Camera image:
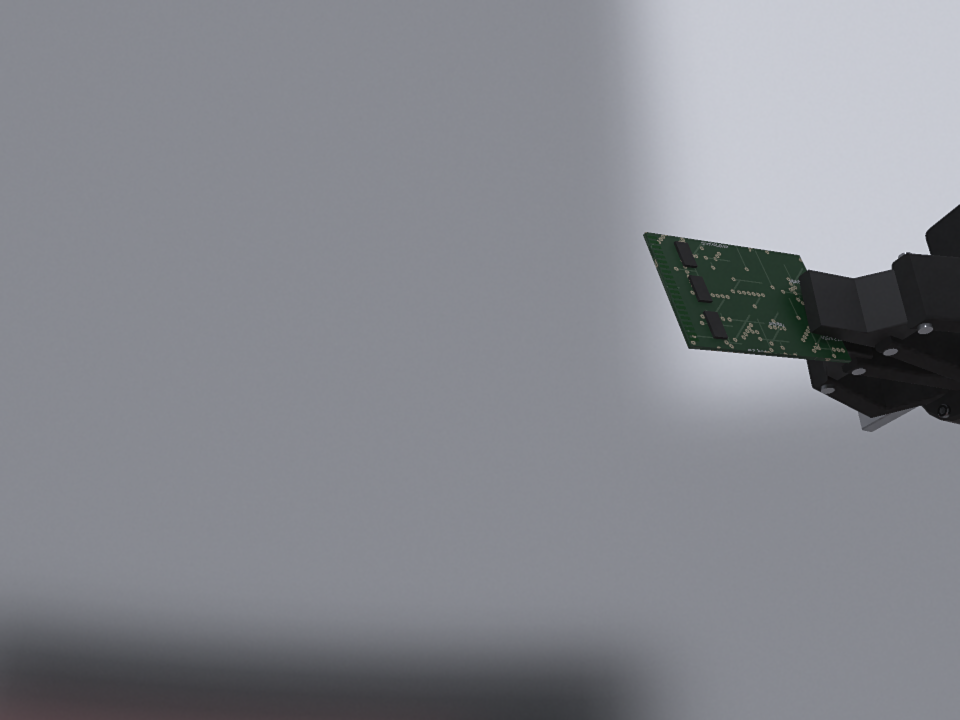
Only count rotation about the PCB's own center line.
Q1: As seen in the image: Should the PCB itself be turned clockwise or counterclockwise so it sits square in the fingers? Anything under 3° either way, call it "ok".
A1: Clockwise

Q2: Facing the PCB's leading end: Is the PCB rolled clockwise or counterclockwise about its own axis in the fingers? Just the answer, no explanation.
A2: Counterclockwise

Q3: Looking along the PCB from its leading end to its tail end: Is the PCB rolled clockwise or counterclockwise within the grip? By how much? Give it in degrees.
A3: 9° counterclockwise
